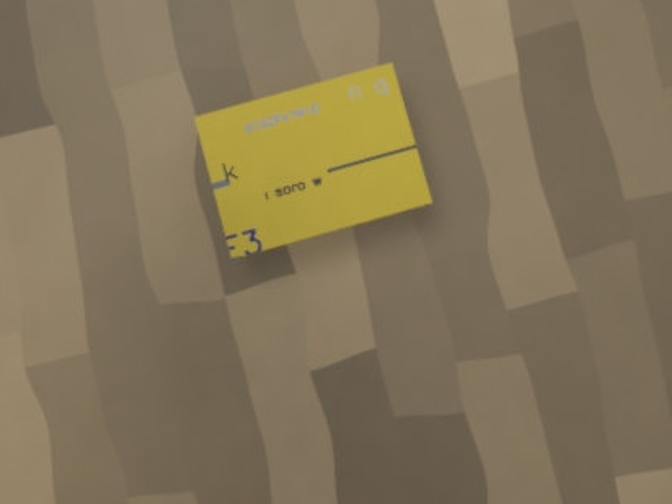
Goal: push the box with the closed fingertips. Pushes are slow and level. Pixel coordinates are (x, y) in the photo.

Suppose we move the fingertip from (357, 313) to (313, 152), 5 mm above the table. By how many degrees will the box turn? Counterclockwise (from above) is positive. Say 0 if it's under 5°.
0
